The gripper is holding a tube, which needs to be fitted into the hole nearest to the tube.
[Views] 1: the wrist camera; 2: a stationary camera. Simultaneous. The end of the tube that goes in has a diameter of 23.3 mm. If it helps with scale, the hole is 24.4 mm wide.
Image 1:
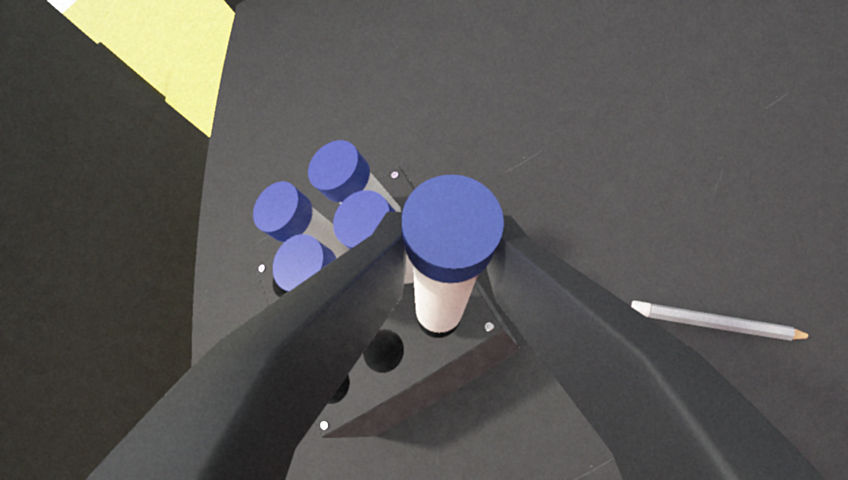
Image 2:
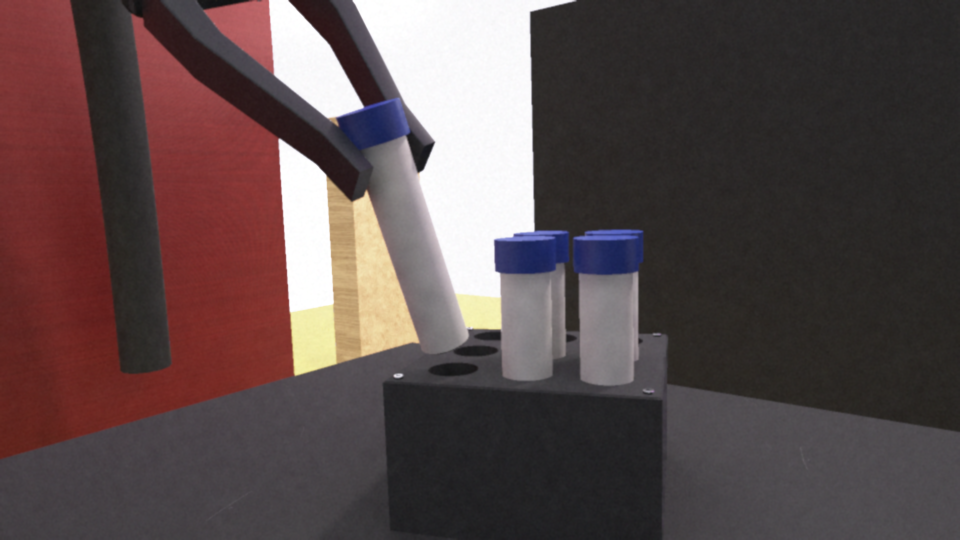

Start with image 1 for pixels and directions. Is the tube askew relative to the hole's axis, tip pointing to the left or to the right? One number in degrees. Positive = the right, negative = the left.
-19
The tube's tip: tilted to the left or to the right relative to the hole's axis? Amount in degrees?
Left, 19 degrees
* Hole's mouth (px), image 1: (439, 315)
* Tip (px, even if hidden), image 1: (439, 309)
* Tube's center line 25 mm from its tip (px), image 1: (441, 297)
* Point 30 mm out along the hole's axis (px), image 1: (421, 302)
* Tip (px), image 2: (445, 343)
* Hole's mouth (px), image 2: (453, 369)
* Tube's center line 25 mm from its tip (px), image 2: (430, 296)
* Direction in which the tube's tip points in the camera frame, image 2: [0.27, 0.91, 0.32]
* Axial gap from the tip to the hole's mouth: 13.5 mm
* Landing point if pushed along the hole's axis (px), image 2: (446, 370)
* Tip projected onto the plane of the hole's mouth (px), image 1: (446, 315)
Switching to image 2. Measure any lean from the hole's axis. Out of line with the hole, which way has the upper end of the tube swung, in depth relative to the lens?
Toward the lens
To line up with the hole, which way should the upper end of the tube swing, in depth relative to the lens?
Away from the lens
